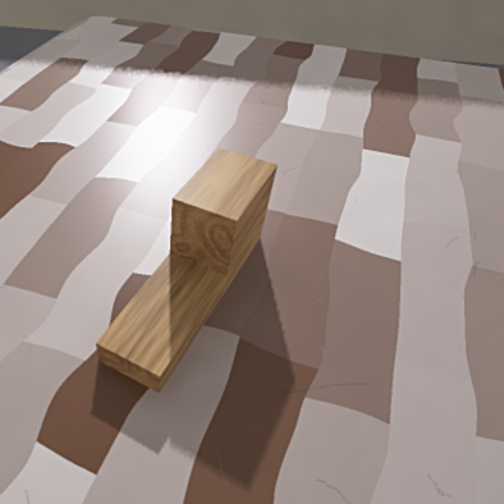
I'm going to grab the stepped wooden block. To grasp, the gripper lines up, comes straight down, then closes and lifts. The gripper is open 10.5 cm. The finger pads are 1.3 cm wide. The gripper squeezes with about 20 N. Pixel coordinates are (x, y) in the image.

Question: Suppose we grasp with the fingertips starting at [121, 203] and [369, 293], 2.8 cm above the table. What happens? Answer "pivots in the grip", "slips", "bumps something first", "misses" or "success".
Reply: success
